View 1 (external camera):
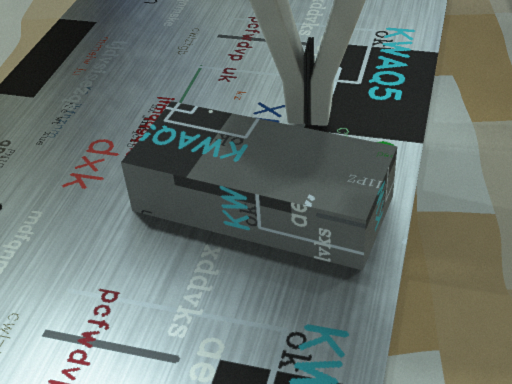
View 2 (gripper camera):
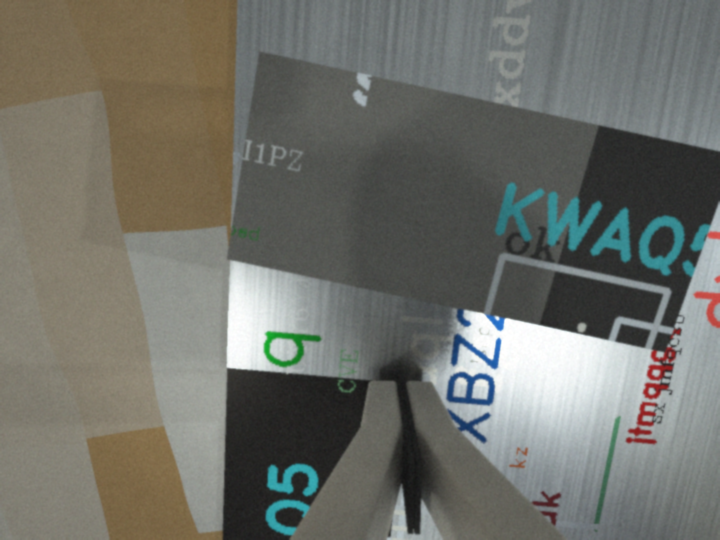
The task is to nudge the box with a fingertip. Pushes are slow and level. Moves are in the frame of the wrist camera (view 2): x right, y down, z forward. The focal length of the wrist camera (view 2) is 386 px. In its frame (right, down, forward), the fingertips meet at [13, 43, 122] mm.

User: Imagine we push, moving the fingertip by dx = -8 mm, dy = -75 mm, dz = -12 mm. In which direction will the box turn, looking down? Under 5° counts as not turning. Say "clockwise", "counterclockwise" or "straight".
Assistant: clockwise

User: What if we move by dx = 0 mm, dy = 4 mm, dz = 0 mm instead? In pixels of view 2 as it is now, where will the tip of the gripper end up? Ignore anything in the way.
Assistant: [400, 419]
